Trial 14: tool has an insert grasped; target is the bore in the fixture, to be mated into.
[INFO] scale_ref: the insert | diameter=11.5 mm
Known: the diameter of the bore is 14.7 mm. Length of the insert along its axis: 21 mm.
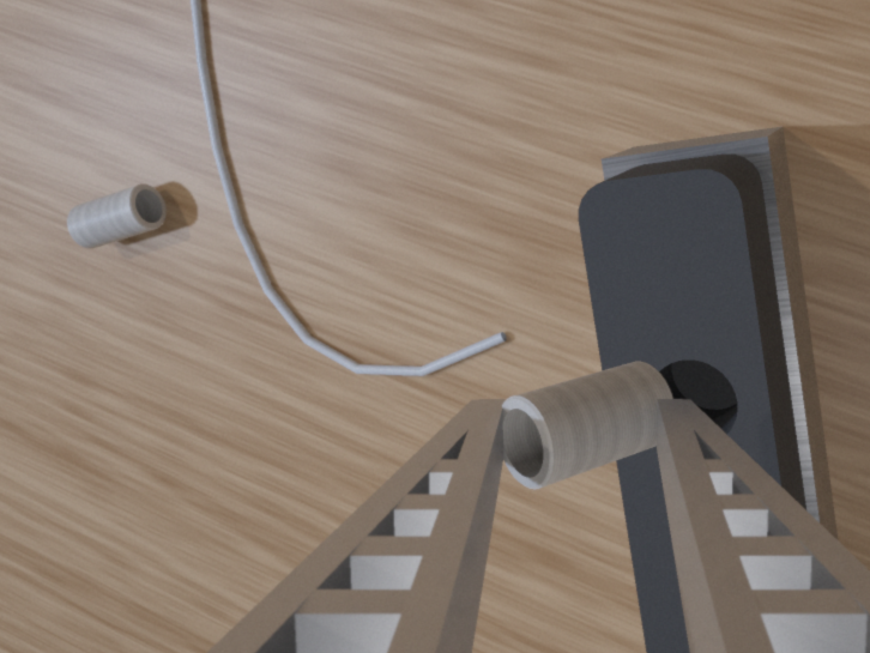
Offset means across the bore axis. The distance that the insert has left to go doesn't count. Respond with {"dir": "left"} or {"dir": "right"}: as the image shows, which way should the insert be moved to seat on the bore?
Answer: {"dir": "right"}

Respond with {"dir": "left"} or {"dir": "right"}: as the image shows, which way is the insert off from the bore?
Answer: {"dir": "left"}

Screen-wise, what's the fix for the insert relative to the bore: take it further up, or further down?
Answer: Take it further down on the screen.

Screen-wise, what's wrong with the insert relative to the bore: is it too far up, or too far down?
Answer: It's too far up on the screen.

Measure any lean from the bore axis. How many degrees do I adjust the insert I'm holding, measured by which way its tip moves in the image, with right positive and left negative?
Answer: -33°
